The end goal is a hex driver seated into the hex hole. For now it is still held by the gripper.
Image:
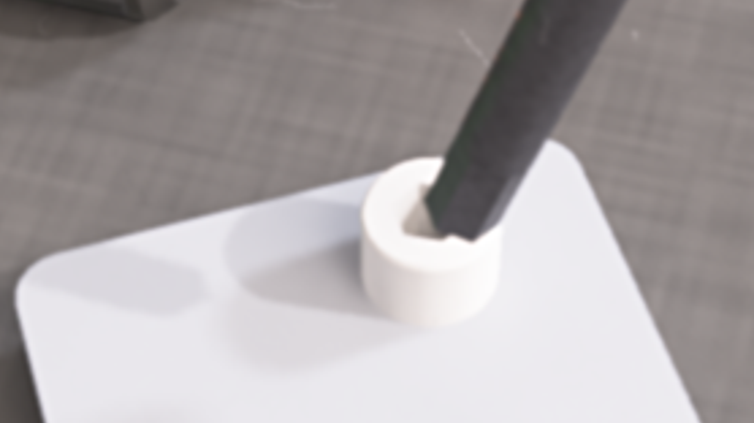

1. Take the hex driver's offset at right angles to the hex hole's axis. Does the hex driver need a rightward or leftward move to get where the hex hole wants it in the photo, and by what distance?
Leftward, 2.6 mm

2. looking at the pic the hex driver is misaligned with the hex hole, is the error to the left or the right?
to the right

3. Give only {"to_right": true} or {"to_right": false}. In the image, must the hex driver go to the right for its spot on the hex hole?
{"to_right": false}

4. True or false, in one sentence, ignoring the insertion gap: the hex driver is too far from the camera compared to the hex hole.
False, it is not too far from the camera.

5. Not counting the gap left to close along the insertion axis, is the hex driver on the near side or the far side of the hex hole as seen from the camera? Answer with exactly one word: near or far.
near

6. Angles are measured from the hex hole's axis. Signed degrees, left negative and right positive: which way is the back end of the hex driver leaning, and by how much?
+19°

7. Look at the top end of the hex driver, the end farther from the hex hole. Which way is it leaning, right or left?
Right

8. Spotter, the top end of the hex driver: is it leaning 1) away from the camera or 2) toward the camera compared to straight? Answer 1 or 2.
1

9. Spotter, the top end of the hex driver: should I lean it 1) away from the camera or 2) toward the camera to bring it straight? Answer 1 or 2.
2

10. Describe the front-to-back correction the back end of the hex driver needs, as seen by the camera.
Leaning toward the camera
